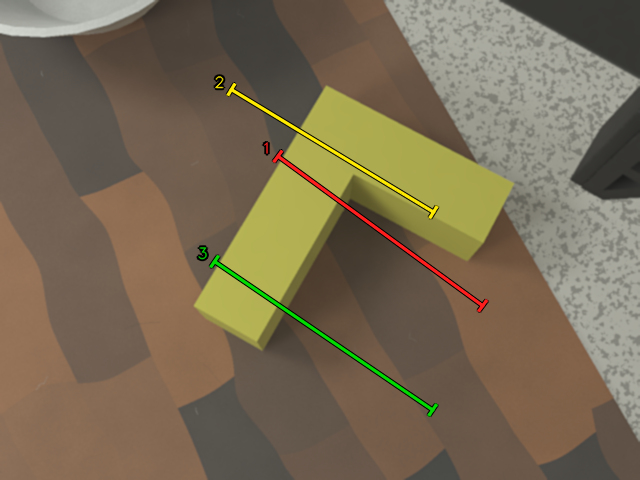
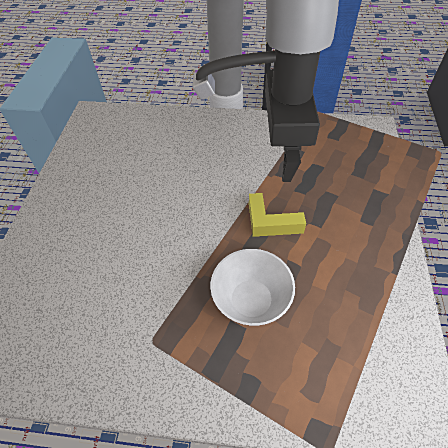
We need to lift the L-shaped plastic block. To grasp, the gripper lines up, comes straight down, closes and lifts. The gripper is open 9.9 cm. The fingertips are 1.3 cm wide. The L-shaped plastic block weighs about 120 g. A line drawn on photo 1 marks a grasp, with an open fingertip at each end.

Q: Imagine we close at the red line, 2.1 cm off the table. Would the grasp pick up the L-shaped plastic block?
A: Yes
